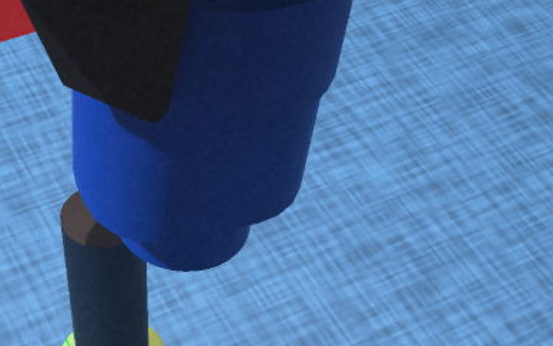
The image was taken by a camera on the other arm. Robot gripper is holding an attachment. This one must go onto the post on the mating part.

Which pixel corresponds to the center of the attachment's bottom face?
(182, 220)

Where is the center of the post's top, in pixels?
(102, 215)

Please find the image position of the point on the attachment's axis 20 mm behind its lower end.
(193, 120)

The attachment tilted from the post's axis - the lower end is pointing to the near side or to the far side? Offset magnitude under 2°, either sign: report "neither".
neither

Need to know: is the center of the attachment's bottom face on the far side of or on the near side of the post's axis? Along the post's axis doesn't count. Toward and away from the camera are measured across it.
near side
